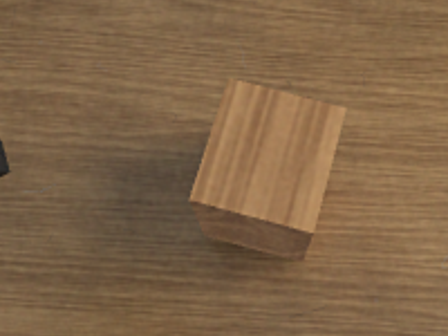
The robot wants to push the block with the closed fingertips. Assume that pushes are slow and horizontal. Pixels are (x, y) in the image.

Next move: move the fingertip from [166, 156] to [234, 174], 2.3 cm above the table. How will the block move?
It slides along with almost no turn.
